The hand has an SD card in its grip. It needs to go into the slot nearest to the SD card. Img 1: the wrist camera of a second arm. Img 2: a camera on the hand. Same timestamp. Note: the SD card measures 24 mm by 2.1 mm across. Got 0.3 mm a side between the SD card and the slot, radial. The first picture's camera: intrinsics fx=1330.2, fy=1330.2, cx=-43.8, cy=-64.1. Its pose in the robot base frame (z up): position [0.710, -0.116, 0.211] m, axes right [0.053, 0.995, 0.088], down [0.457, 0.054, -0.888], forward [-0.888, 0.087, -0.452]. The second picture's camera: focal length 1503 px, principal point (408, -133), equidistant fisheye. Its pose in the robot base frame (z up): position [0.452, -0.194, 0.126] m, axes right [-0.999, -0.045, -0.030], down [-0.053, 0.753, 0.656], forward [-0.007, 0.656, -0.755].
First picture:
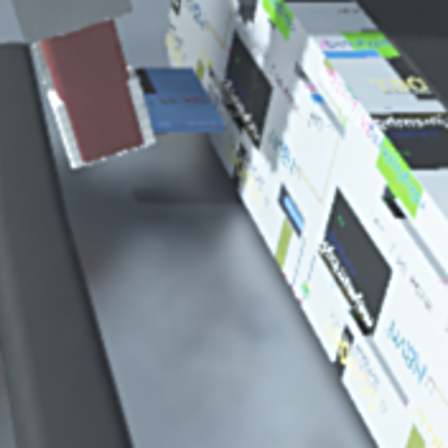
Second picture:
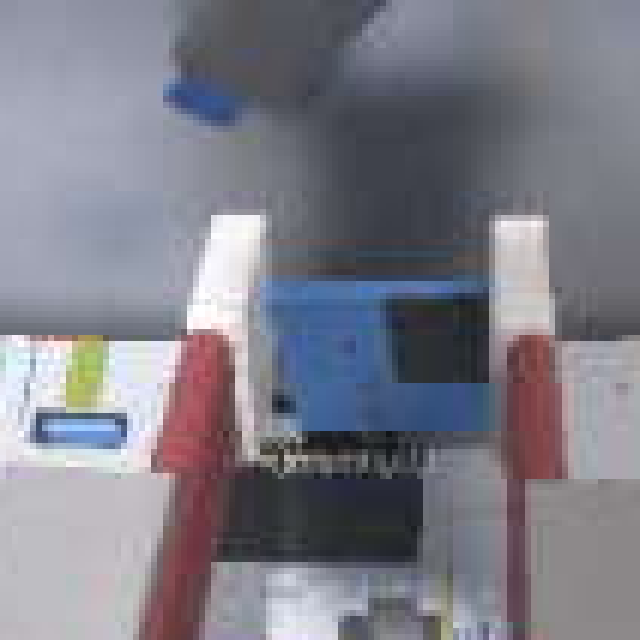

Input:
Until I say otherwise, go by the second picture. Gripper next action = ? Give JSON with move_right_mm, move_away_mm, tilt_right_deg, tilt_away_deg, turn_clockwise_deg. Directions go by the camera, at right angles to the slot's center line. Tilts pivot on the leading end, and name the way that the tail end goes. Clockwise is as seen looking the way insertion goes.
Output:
{"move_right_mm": 0.0, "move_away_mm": 0.3, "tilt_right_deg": 0, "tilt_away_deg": 0, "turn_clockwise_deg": 0}
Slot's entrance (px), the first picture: (225, 99)
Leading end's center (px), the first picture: (208, 98)
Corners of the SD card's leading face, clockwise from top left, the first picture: (193, 67), (226, 124), (224, 131), (191, 74)
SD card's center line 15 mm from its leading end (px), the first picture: (148, 99)
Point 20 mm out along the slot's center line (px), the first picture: (145, 100)
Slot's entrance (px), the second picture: (399, 437)
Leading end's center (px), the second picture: (396, 423)
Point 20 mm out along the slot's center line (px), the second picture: (387, 360)
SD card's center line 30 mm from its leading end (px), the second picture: (376, 298)
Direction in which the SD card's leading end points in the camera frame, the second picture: [0.07, 0.75, 0.66]
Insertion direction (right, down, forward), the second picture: [0.06, 0.75, 0.65]
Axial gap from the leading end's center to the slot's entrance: 4.3 mm
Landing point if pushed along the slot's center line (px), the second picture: (399, 439)
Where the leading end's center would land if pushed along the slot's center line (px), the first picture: (225, 98)
